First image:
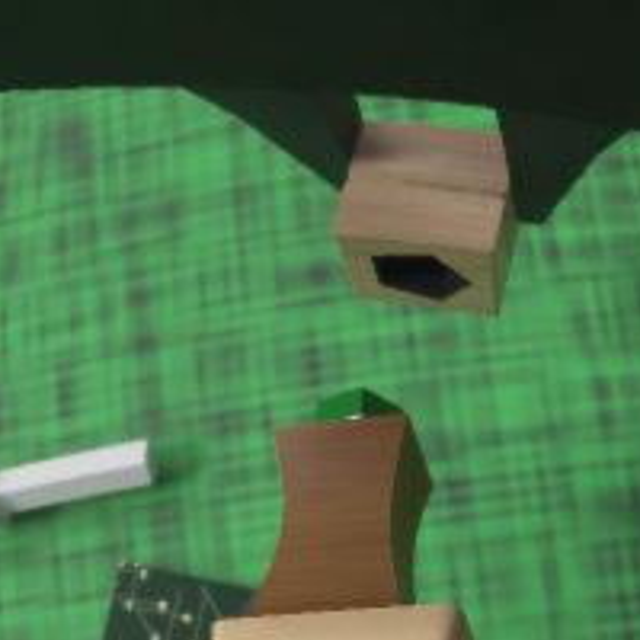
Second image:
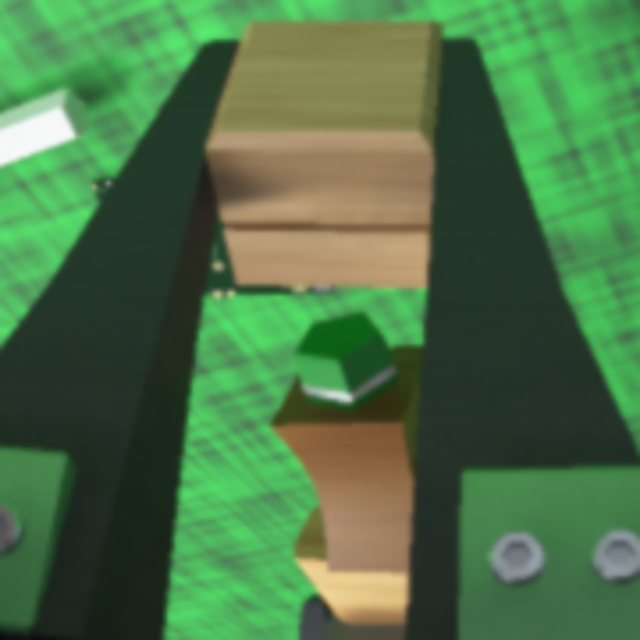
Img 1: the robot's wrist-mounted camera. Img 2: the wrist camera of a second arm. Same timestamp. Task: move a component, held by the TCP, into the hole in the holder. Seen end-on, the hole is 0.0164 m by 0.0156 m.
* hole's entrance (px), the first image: (419, 276)
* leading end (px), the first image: (359, 412)
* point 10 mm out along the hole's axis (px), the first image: (405, 329)
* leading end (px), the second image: (337, 335)
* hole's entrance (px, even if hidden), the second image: (349, 219)
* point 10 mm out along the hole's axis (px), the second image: (356, 271)
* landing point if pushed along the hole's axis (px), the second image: (317, 212)
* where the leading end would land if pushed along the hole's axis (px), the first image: (394, 276)

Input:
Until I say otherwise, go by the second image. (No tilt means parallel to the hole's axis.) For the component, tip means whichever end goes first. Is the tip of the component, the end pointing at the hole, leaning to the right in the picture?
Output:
No

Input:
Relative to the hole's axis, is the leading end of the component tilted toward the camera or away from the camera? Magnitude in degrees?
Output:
away, 19.3 degrees

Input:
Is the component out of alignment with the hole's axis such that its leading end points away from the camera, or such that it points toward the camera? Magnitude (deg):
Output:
away, 19.3 degrees

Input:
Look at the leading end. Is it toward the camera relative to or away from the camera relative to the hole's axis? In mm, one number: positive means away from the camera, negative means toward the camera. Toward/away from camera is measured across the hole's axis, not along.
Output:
+2.2

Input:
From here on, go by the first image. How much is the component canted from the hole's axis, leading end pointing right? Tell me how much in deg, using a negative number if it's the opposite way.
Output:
-7.0

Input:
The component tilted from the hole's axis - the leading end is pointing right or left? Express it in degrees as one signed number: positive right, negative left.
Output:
-7.0
